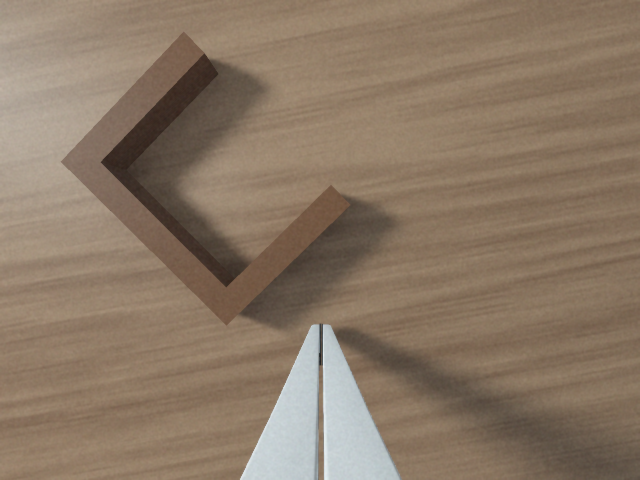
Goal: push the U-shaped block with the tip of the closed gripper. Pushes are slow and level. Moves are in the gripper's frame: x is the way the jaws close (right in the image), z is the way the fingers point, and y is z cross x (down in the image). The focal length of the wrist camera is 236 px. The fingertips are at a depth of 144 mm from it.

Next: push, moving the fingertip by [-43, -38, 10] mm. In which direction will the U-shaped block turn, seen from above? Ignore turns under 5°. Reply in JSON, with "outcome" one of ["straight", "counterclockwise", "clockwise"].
{"outcome": "straight"}

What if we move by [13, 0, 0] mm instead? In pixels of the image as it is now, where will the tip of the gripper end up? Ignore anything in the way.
[342, 328]
